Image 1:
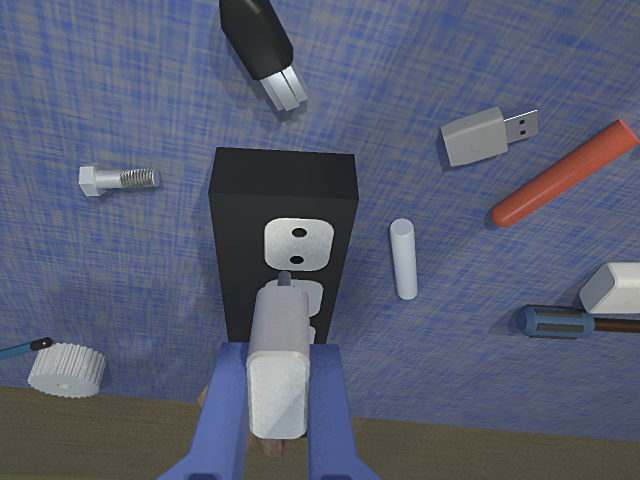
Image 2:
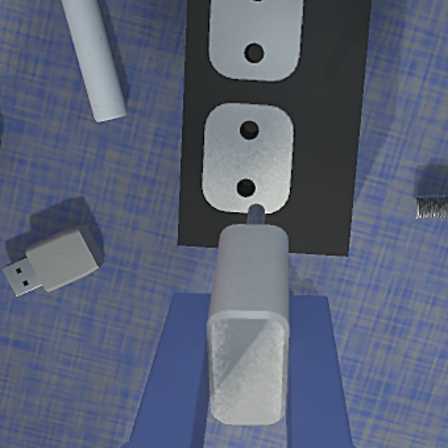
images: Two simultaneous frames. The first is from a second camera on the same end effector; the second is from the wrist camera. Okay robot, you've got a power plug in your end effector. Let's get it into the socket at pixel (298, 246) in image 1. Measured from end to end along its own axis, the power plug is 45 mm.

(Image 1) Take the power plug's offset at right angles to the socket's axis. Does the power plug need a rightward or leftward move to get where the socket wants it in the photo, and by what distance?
Rightward, 4.8 mm
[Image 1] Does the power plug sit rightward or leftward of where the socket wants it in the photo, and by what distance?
Leftward, 4.8 mm
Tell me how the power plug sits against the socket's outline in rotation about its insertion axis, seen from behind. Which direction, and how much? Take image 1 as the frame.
Counterclockwise, 2 degrees
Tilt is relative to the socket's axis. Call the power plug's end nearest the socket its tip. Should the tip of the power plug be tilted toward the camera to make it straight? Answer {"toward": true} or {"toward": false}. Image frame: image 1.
{"toward": true}
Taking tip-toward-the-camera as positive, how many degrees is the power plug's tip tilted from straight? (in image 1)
-20 degrees
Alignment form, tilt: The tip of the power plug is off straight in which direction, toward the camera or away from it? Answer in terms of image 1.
The tip is off straight by 20° away from the camera.
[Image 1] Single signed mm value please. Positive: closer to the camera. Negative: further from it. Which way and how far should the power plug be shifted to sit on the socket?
-15.2
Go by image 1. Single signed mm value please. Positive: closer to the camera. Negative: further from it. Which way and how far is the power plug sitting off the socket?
15.2
